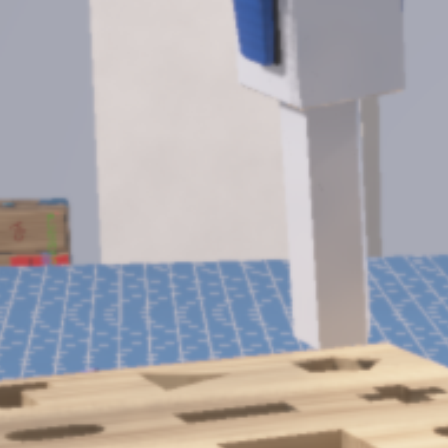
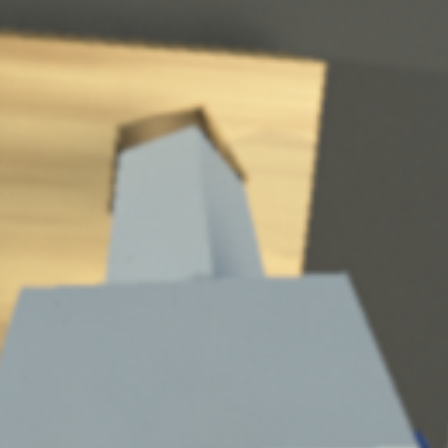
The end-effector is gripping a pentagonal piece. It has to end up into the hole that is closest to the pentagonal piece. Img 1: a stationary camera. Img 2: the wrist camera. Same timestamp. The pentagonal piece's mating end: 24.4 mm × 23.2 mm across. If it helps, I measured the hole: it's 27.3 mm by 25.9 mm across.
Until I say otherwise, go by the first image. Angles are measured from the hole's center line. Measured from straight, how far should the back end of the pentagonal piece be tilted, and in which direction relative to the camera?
11°, away from the camera
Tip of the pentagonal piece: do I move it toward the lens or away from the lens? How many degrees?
Toward the lens, 11°
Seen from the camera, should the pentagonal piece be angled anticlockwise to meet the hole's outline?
No
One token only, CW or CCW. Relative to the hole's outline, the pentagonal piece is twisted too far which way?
CCW
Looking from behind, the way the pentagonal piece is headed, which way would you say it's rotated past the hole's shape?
Counterclockwise.
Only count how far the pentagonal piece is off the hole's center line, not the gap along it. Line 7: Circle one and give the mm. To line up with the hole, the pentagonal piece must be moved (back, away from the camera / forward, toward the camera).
Back, away from the camera, 1 mm
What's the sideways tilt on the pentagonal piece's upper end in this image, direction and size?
Left, 2°
